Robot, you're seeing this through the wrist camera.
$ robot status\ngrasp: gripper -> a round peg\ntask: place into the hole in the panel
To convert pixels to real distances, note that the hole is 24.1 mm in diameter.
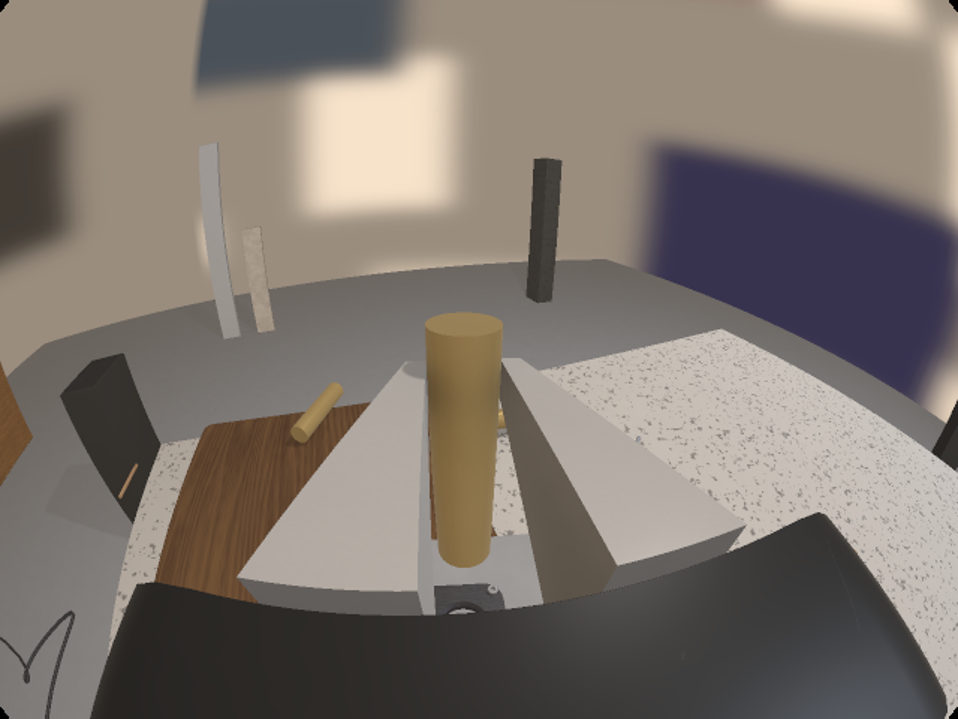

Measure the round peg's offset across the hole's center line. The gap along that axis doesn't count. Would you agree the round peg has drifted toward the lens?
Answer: No
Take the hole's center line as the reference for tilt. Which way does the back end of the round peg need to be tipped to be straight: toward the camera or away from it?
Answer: The back end needs to be tipped toward the camera.
